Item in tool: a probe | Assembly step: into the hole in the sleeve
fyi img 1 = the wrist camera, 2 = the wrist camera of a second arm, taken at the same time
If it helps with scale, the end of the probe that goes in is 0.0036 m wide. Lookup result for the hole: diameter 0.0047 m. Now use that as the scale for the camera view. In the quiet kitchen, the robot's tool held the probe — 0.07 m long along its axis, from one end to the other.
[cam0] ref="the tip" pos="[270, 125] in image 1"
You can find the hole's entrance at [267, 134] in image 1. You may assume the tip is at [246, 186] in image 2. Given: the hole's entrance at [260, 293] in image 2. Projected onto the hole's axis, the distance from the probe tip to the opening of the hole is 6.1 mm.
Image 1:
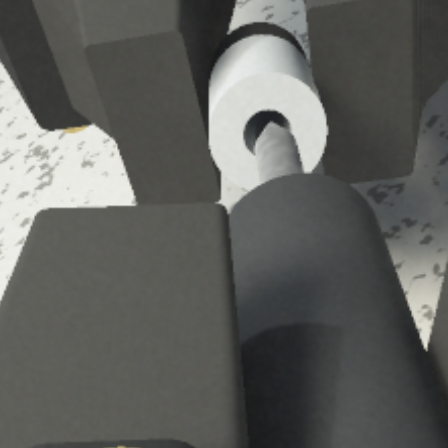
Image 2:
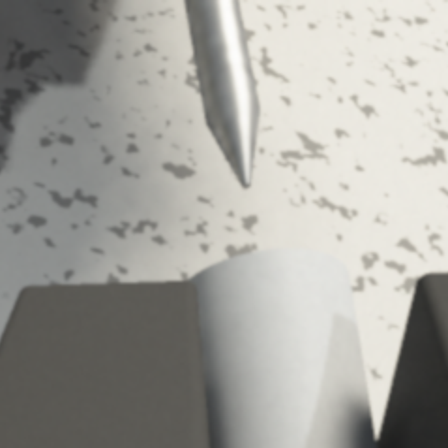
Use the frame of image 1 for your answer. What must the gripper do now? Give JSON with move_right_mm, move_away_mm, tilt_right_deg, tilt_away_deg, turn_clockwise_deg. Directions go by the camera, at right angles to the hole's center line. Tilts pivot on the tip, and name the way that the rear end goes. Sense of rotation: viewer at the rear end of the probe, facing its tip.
{"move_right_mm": -0.4, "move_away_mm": 2.5, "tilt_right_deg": -1, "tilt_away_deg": -5, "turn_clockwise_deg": 0}
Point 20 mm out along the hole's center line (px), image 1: [278, 206]
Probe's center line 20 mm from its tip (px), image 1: [292, 224]
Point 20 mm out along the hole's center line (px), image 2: [222, 24]
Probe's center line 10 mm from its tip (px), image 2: [222, 59]
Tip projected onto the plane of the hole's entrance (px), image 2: [259, 275]
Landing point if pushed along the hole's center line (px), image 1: [267, 106]
